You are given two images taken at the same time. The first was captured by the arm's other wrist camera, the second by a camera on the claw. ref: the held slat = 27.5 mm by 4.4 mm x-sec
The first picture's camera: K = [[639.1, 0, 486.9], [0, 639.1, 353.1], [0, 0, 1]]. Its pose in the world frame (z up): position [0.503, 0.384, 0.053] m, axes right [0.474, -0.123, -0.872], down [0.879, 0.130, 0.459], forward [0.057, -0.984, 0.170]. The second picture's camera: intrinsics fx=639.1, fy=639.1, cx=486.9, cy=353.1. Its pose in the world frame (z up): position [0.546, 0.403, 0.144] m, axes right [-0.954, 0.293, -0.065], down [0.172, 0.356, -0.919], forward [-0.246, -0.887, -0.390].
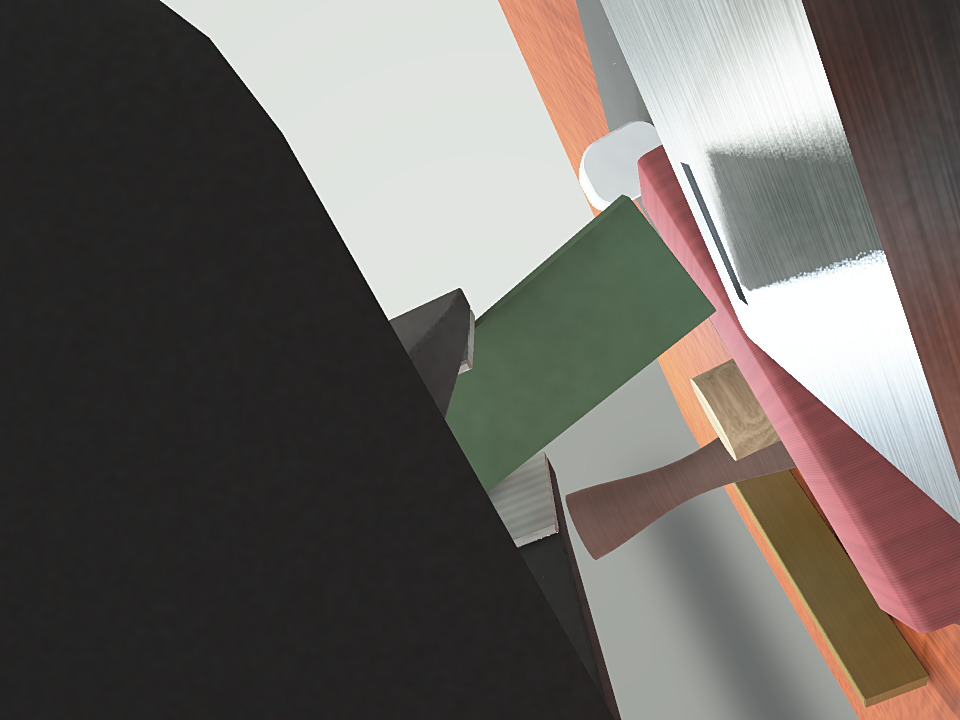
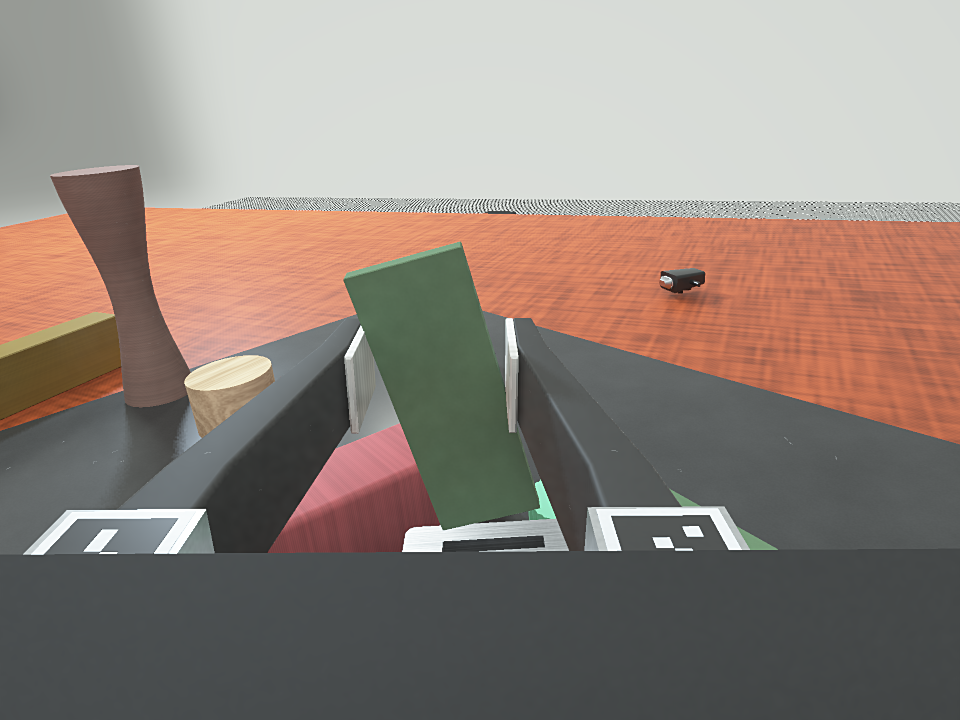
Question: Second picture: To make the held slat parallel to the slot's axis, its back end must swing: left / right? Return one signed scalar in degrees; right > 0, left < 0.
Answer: 12
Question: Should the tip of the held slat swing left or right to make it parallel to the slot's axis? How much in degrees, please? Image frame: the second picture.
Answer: left, 12°
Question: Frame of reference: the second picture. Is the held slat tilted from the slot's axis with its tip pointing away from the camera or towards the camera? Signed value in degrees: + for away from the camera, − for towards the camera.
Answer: 3
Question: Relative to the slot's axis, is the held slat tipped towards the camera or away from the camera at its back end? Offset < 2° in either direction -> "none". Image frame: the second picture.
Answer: towards
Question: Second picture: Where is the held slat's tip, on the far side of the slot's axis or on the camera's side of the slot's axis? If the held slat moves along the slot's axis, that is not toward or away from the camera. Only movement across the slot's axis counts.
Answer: far side
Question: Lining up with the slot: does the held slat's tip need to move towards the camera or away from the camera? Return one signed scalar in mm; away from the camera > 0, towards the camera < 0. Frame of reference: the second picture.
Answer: -3.1
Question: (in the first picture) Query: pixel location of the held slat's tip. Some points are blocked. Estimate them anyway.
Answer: (670, 253)
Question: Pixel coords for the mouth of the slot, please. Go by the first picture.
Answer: (715, 235)
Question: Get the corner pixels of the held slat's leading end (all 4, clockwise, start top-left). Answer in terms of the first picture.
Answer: (622, 193), (629, 196), (717, 310), (708, 304)
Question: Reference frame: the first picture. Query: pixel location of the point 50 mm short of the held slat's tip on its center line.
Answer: (465, 422)
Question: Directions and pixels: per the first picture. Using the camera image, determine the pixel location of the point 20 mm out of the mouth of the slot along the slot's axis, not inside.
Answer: (611, 290)
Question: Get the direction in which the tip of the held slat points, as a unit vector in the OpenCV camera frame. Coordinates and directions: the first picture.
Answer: [0.75, -0.63, -0.18]
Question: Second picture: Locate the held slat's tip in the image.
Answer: (491, 514)
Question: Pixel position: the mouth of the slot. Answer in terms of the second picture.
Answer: (493, 544)
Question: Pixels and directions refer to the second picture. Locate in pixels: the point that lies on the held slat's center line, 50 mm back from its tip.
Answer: (436, 358)
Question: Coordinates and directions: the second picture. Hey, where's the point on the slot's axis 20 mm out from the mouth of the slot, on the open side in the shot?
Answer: (488, 483)
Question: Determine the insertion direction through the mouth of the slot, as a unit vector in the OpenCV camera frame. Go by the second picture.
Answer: [0.07, 0.92, 0.39]
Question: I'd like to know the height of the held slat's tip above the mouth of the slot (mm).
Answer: 7.6 mm
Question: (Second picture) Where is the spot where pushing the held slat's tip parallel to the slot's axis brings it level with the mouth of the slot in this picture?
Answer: (492, 537)
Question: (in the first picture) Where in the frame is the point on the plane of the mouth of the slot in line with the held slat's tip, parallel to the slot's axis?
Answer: (709, 232)
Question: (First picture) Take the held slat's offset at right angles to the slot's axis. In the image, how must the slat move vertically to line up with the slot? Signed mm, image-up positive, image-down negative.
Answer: -1.0 mm
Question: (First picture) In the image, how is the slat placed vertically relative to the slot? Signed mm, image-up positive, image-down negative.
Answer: +1.0 mm
